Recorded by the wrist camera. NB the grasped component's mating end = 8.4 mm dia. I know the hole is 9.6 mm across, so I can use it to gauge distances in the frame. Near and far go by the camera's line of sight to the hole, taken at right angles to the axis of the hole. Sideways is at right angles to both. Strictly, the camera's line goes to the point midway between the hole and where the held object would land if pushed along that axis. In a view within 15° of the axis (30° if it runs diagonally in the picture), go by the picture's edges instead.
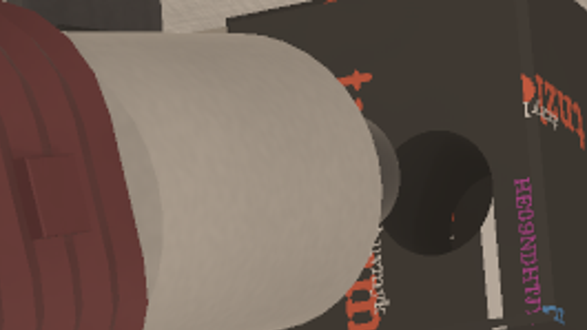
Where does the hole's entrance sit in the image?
[434, 193]
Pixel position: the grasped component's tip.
[348, 173]
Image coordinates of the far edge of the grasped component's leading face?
[299, 150]
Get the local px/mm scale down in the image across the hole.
13.3
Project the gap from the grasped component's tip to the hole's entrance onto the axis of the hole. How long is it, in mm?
12.2 mm
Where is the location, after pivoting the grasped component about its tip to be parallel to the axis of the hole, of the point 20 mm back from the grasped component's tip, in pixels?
[195, 97]
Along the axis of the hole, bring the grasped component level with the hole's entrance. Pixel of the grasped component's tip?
[423, 211]
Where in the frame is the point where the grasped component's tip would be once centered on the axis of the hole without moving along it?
[359, 153]
